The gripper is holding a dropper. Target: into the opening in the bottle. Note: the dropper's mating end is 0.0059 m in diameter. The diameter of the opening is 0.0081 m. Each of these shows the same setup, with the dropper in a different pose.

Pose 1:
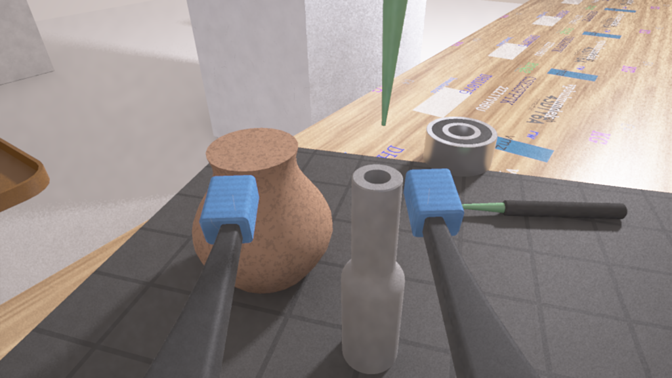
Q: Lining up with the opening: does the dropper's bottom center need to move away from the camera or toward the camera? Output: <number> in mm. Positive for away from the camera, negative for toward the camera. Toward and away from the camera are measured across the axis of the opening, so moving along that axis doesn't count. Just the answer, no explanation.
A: 1.3

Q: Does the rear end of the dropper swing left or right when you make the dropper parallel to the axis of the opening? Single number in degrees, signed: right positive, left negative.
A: -2

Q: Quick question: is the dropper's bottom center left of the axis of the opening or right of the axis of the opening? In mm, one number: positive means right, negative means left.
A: 1.1

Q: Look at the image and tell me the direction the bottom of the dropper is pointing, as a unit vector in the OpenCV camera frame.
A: [-0.02, 0.80, 0.59]

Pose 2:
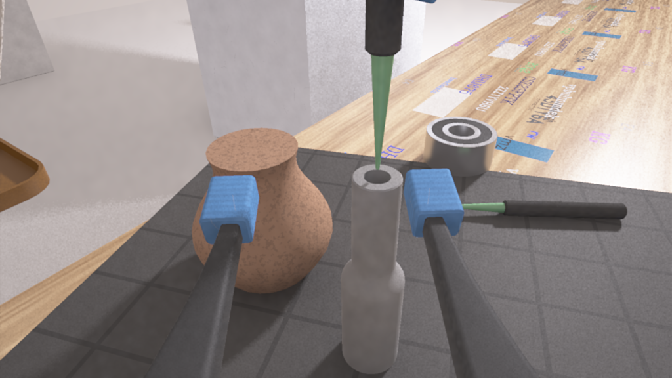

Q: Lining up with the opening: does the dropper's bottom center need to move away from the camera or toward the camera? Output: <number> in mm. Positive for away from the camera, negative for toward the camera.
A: 0.0

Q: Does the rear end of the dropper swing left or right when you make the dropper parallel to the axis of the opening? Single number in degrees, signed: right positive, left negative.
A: 0

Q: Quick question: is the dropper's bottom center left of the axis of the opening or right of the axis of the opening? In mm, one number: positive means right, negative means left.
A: 0.0

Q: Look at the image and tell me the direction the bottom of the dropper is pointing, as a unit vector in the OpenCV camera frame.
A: [0.02, 0.83, 0.56]

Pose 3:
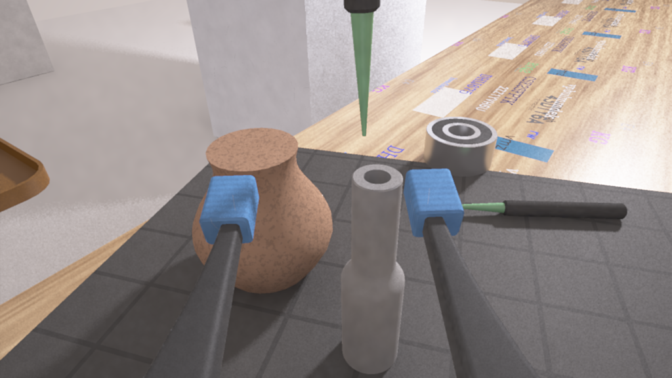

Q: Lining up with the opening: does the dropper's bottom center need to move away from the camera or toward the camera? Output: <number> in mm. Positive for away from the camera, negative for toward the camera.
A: -3.8

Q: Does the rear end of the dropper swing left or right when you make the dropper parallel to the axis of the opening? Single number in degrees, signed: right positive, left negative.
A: 2

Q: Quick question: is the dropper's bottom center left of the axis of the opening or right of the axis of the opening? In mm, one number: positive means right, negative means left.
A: -4.1

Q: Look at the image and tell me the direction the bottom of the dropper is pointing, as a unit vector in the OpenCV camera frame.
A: [0.05, 0.85, 0.52]

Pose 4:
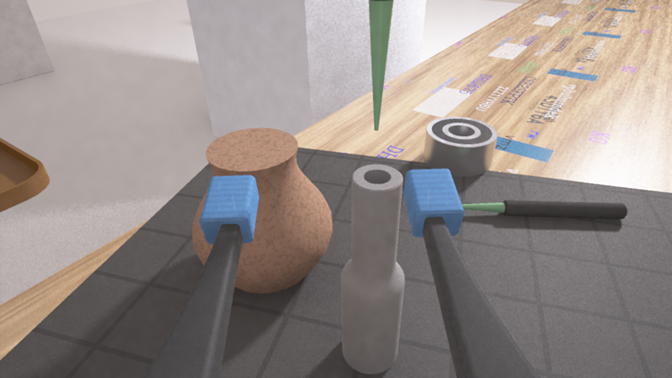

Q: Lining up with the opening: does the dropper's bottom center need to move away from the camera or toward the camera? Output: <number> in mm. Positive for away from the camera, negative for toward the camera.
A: -0.1

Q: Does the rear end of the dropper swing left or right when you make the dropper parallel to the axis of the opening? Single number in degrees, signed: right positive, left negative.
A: 0

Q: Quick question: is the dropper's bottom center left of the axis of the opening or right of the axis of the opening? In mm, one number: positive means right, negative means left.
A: -0.8

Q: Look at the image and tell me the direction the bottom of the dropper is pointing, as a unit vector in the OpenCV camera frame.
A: [0.02, 0.83, 0.55]

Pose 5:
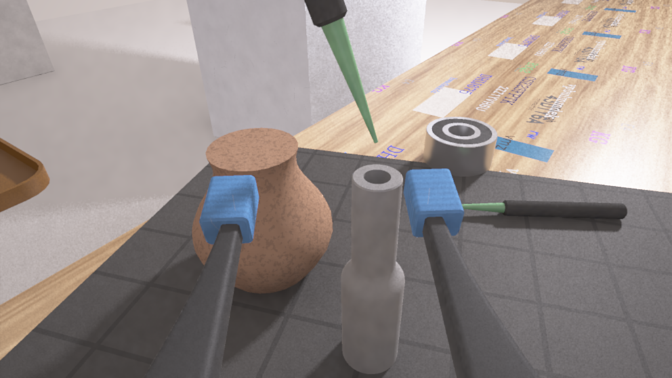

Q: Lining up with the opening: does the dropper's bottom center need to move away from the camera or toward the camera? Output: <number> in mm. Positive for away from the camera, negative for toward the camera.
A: 1.0

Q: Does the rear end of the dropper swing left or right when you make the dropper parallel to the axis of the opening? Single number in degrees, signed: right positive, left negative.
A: 21

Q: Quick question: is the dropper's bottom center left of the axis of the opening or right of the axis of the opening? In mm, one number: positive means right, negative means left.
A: -0.7

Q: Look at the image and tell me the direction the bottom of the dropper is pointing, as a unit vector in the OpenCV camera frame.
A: [0.36, 0.84, 0.40]

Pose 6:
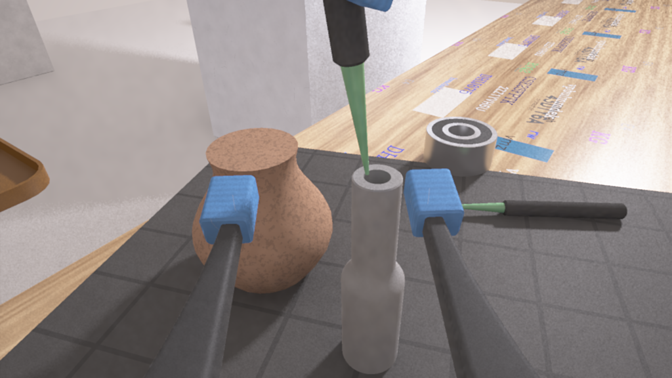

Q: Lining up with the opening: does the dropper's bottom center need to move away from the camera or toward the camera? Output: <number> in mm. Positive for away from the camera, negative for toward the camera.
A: 2.4

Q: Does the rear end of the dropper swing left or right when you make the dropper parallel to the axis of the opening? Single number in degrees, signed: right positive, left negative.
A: 8

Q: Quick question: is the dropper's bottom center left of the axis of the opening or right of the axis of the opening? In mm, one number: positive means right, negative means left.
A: -2.9

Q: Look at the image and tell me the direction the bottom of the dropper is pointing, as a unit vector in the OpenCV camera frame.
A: [0.16, 0.79, 0.60]

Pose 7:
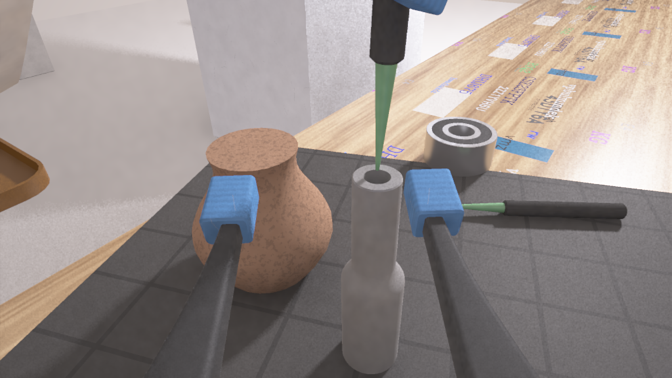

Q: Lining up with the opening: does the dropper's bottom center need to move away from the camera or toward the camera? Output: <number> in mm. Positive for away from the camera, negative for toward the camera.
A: -3.8

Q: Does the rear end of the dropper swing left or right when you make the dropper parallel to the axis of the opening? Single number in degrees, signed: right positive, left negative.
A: -2

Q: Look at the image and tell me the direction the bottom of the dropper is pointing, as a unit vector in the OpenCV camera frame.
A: [-0.01, 0.80, 0.60]

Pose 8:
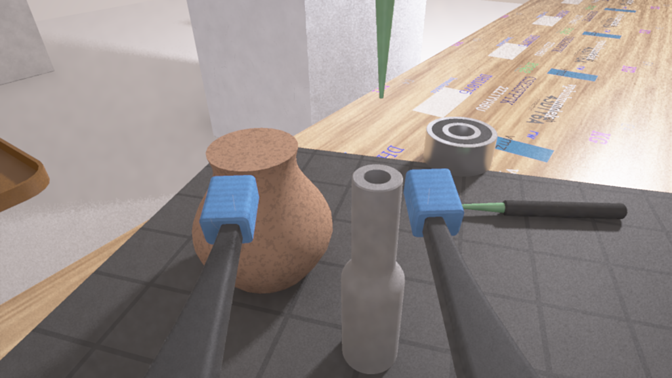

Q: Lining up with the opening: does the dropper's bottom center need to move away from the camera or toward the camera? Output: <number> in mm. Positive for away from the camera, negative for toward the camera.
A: -0.3

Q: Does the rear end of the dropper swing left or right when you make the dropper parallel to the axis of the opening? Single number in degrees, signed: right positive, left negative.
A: 0

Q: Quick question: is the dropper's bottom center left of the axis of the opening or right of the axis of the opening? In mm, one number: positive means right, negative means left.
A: 0.2

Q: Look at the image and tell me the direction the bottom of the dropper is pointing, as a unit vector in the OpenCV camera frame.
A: [0.02, 0.83, 0.56]
